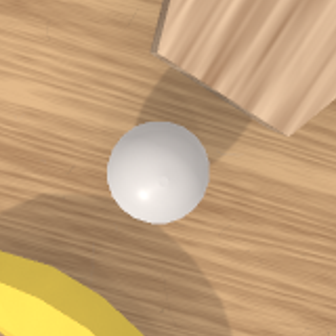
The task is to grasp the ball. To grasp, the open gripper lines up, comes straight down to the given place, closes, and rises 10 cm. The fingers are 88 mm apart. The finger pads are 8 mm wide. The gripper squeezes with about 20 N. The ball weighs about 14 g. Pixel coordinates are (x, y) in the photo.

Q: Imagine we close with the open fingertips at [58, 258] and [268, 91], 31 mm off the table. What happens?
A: It slips out of the fingers as they lift.
